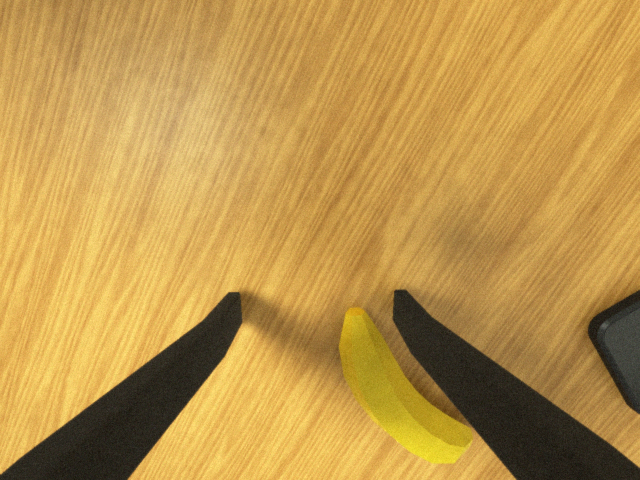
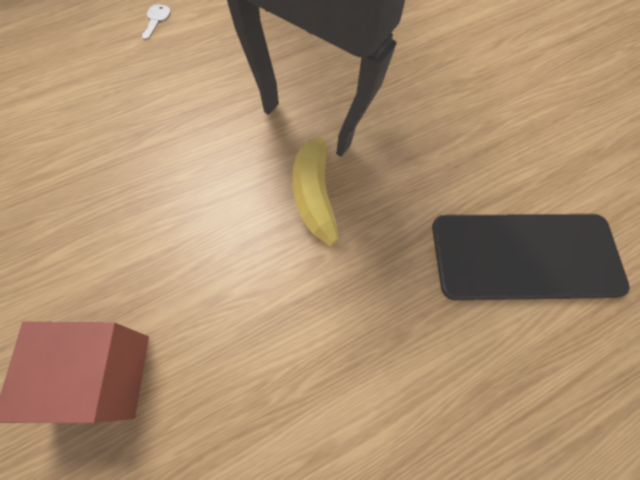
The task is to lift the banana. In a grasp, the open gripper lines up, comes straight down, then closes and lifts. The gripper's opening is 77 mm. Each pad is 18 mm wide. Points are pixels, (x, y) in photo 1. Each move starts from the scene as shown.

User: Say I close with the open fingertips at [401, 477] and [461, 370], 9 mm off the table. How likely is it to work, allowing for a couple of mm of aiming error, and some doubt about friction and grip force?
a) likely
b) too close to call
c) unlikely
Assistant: a

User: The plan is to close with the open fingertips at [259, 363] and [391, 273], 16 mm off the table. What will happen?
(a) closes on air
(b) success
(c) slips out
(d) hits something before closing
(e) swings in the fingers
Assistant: a

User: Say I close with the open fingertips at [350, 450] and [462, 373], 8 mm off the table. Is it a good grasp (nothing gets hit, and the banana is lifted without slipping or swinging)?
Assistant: Yes.
